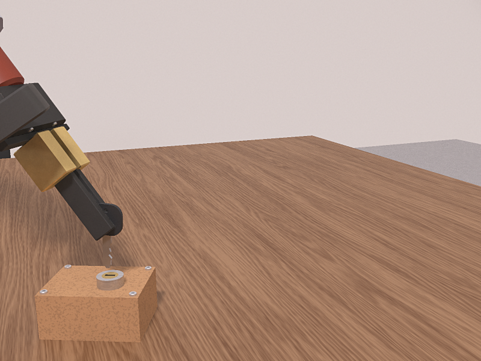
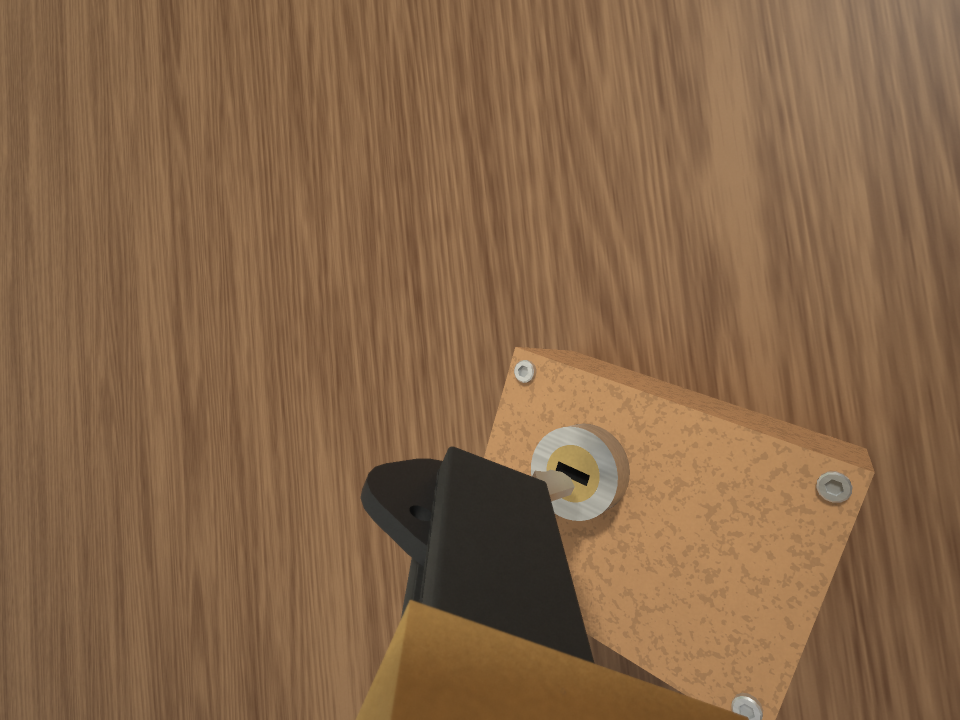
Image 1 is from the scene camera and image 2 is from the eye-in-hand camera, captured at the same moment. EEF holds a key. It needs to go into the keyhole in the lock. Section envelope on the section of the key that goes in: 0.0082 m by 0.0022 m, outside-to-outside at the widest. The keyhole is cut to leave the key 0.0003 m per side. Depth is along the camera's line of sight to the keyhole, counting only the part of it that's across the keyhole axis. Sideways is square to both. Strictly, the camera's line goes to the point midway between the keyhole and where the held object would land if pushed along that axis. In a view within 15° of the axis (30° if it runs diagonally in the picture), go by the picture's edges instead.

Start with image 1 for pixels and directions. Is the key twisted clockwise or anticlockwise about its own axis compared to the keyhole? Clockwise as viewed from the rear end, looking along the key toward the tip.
clockwise
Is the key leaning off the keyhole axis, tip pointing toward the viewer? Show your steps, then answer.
If it were straight, the key would be seen about 68° from end-on
It's seen about 66° from end-on
Its rear end leans 68 - 66 = 2° toward the viewer, so its tip points away from the viewer
Answer: no
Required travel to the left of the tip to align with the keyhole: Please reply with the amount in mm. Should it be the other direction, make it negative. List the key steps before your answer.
Tip at [108, 267], keyhole at [110, 275]
Gap along the axis ≈ 7.3 mm
Pushed straight in, it lands at [108, 275]
Its miss has a component of 1.4 px to the left
Scale that way ≈ 1.2 px/mm
Offset = 1.4 / 1.2 = 1.2 mm
Answer: -1.2
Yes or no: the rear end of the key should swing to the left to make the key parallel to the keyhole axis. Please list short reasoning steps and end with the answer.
Tip at [108, 267]
50 mm back along its center line: [106, 212]
If it were straight, that would be at [103, 211]
The difference has a component of 2.9 px to the right
At about 1.23 px/mm, that's 2.9 / 1.23 = 2.4 mm
Its rear end leans asin(2.4 / 50) = 3° that way, so its tip points to the left
Answer: yes
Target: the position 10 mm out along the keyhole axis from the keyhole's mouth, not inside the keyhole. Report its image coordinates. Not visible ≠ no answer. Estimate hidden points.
[109, 264]
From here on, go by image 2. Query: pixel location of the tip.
[564, 479]
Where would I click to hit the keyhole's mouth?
[572, 473]
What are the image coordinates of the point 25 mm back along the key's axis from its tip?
[507, 495]
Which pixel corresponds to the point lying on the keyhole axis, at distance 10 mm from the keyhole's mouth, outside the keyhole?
[555, 480]
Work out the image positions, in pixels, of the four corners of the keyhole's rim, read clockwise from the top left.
[558, 461], [590, 475], [586, 486], [555, 471]
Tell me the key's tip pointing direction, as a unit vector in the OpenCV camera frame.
[0.58, 0.04, 0.81]
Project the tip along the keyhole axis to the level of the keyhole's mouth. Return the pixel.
[576, 474]
